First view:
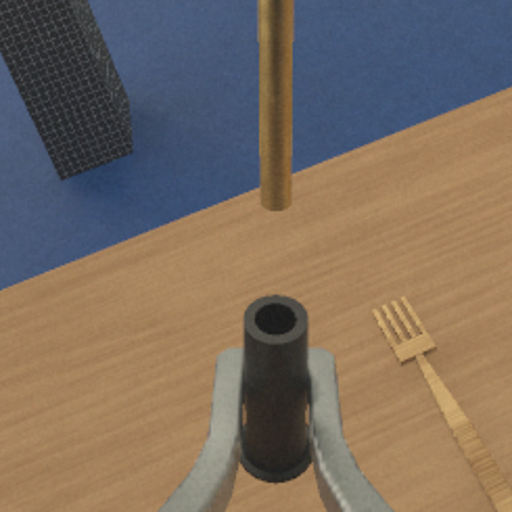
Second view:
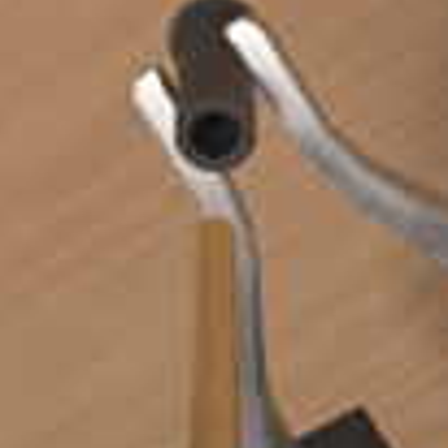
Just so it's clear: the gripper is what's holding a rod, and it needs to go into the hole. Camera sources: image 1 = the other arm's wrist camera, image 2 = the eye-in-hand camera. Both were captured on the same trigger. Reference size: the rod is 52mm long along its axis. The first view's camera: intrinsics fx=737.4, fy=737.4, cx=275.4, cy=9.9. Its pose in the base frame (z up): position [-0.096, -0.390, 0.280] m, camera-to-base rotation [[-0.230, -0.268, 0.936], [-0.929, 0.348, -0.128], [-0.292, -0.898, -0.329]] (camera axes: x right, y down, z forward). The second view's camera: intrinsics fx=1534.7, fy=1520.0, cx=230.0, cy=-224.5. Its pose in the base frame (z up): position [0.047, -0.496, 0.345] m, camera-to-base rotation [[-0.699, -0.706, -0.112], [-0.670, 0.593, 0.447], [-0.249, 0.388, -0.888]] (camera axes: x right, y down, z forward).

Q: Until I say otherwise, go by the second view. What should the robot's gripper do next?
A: It's lined up and straight, so slide it straight in.
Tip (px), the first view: (275, 201)
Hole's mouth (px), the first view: (275, 318)
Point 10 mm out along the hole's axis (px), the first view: (275, 265)
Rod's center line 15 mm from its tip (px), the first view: (275, 108)
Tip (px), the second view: (215, 235)
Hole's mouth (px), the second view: (215, 135)
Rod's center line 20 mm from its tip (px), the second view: (215, 354)
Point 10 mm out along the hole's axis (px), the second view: (215, 179)
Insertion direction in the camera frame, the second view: [-0.01, -0.27, 0.96]
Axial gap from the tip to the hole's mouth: 2.13 cm
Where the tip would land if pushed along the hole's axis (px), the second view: (215, 135)
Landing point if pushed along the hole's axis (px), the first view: (275, 318)
